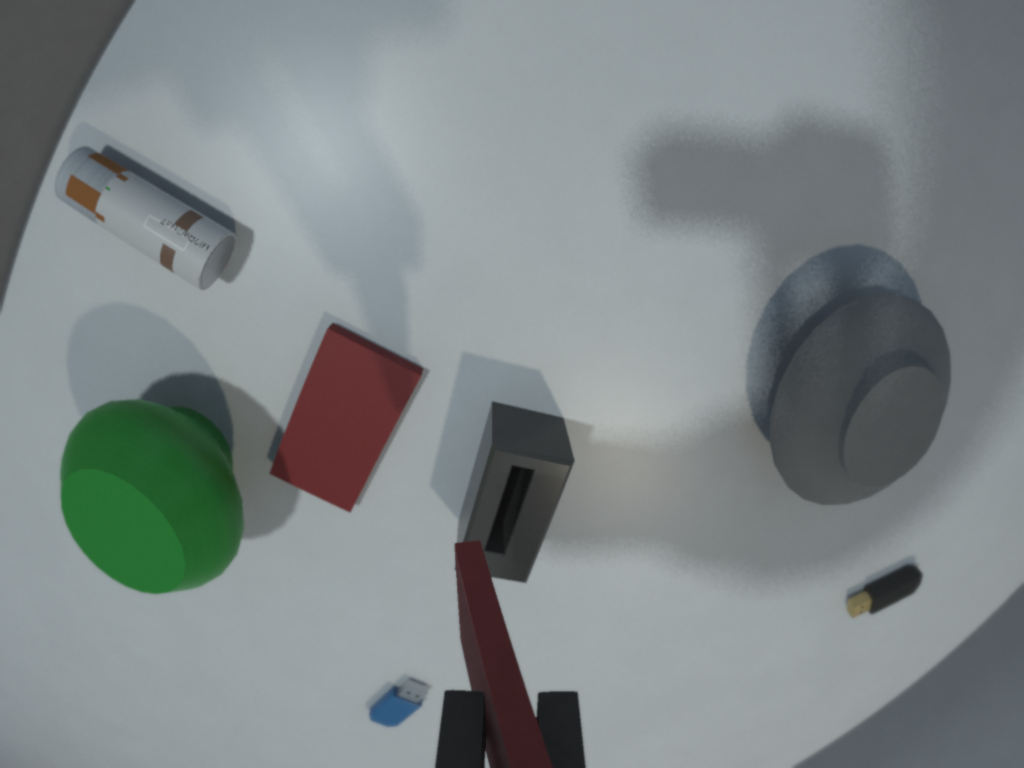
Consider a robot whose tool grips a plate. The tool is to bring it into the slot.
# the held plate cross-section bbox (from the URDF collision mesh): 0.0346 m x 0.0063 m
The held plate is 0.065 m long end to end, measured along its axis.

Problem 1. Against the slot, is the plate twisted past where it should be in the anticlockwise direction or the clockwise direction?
anticlockwise
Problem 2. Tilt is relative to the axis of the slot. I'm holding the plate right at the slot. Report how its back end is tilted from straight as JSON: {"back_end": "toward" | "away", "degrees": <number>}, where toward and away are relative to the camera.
{"back_end": "toward", "degrees": 3}
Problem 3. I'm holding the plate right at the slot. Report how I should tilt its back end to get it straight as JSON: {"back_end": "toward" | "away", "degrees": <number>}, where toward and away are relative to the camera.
{"back_end": "away", "degrees": 3}
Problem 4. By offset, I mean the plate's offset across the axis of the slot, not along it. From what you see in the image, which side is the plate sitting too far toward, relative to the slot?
The left
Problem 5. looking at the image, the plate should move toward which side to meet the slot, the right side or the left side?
the right side
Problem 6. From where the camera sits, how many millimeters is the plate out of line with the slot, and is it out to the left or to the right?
11 mm, to the left
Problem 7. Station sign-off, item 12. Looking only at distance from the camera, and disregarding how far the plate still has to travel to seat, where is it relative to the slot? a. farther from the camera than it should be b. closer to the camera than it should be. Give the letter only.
b
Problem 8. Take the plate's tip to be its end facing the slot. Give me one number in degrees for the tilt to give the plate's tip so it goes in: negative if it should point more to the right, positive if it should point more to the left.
-11°
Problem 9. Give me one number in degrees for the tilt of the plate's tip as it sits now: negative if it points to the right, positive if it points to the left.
+11°
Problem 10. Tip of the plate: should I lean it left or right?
Right.
